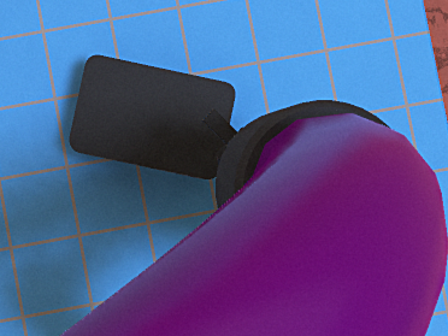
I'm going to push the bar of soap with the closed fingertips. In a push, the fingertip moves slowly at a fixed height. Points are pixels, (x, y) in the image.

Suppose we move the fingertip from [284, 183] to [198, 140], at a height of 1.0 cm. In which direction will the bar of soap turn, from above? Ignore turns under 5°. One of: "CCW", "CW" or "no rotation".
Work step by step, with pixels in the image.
In the image, it goes mostly left.
The center of mass is at [150, 118].
The push's line passes through the center of mass.
Pushing left, through the center of mass, slides it with almost no turn.
Answer: no rotation
